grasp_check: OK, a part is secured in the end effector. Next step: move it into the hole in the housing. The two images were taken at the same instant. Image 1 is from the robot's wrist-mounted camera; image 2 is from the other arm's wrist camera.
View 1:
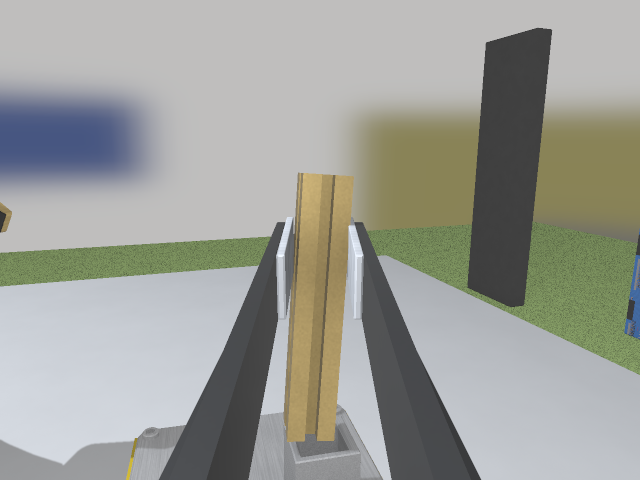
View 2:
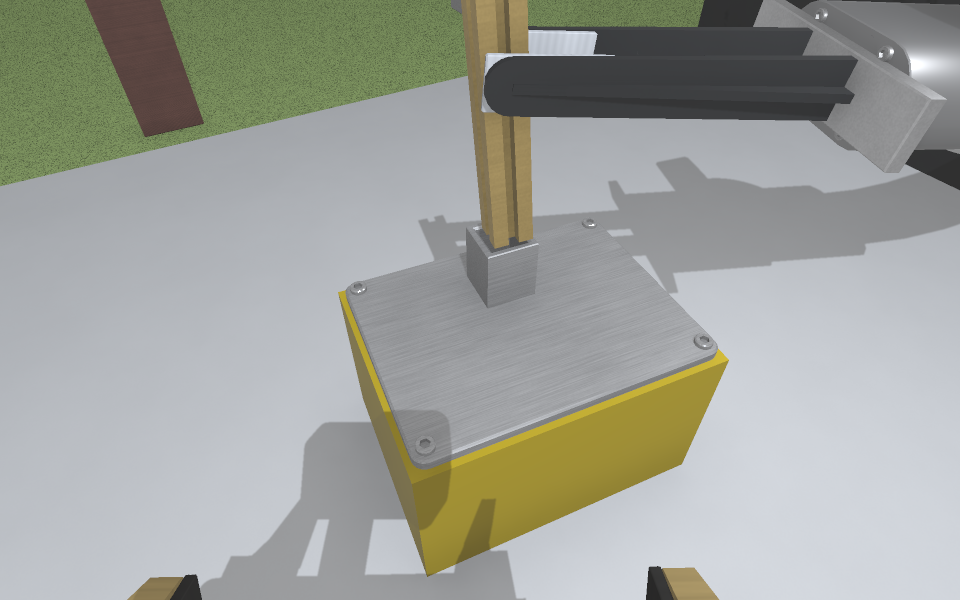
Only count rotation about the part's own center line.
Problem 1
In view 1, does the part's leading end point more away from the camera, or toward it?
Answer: away
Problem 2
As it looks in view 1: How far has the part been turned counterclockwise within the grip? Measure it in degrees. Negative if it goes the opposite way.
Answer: 9
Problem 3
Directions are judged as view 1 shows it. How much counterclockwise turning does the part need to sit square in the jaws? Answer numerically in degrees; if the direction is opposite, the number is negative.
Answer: -9
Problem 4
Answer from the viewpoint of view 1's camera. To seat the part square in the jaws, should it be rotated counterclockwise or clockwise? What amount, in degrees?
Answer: clockwise, 9 degrees
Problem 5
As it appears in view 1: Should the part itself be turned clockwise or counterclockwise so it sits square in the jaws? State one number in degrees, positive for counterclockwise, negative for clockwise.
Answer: -9
